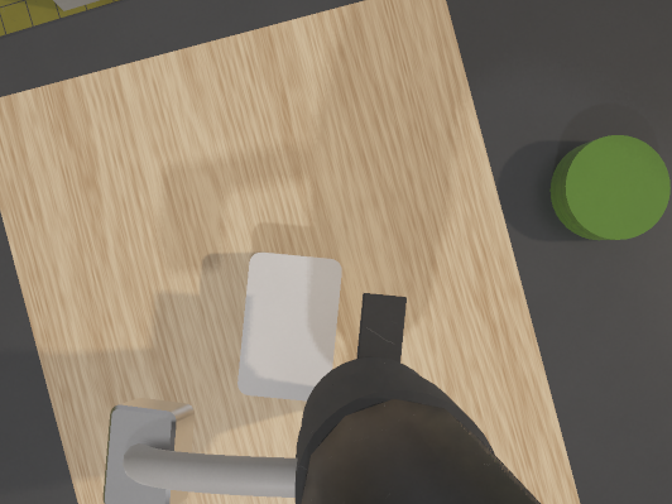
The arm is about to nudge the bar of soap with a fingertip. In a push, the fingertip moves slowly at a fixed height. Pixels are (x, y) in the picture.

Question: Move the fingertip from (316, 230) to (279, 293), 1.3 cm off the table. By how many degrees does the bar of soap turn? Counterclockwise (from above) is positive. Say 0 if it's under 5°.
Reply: 12

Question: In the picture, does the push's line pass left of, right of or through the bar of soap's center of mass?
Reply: Left of it

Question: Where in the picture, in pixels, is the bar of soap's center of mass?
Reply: (290, 325)

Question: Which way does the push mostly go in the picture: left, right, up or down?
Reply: down
